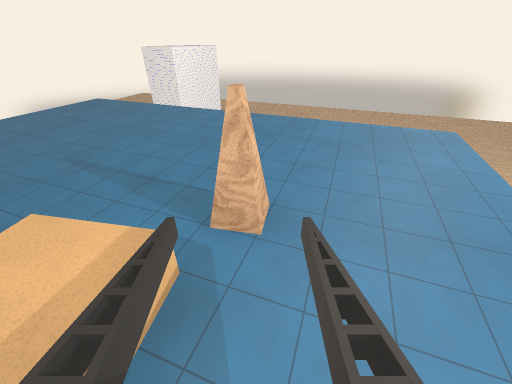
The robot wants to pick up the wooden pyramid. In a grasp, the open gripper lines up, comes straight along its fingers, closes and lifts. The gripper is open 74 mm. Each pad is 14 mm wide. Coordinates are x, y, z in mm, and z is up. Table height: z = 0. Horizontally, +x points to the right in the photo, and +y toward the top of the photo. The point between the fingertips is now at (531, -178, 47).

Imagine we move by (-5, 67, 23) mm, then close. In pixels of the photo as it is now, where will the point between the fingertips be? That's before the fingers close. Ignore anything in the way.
(236, 147)

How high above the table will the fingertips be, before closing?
70 mm

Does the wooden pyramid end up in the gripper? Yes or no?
Yes
